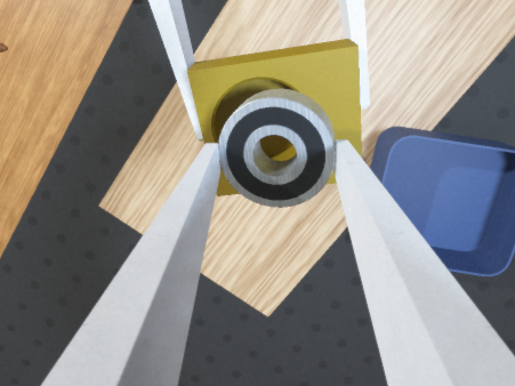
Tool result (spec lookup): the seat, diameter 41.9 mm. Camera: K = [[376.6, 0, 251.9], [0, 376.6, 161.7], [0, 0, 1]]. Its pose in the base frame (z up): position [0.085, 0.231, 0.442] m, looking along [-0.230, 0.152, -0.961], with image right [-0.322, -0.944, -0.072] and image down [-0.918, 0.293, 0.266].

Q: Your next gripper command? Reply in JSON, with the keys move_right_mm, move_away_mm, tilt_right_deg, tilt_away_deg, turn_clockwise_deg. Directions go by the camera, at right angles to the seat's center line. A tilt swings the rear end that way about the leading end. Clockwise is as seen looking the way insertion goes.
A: {"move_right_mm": -7.3, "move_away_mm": 0.8, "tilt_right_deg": 8, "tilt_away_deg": 5, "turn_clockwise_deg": 0}
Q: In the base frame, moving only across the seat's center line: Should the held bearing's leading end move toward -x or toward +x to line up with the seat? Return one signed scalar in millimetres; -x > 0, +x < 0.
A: -2
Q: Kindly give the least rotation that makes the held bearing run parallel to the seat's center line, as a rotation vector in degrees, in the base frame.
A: [6, -7, 2]
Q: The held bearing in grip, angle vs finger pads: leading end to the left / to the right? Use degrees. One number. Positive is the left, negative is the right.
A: -8
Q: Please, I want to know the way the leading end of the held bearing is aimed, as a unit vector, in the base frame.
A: [0.07, -0.15, -0.99]
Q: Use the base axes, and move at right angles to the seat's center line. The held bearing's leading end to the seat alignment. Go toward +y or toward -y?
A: +y
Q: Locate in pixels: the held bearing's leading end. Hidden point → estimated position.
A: (280, 142)
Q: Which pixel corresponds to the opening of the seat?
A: (262, 127)
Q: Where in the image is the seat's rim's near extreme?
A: (262, 79)
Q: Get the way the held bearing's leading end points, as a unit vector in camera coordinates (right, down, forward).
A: [0.19, -0.38, 0.91]
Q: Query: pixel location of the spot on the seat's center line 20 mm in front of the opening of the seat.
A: (261, 147)
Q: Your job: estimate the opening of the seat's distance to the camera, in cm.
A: 16.3 cm
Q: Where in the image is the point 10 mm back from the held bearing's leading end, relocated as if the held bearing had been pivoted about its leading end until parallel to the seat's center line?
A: (280, 153)
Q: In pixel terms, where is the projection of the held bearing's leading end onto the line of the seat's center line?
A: (261, 143)
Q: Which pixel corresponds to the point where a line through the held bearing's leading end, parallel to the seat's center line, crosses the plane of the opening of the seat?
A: (279, 126)
